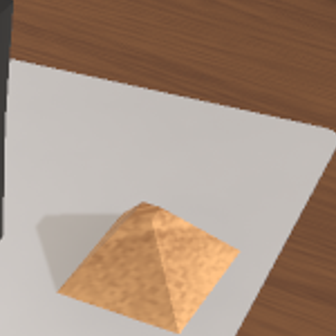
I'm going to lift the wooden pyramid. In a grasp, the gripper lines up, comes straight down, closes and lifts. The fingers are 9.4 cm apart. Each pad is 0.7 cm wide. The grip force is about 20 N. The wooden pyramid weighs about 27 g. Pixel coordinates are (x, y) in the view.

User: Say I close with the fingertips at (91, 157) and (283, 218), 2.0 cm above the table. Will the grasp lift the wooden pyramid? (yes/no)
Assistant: no
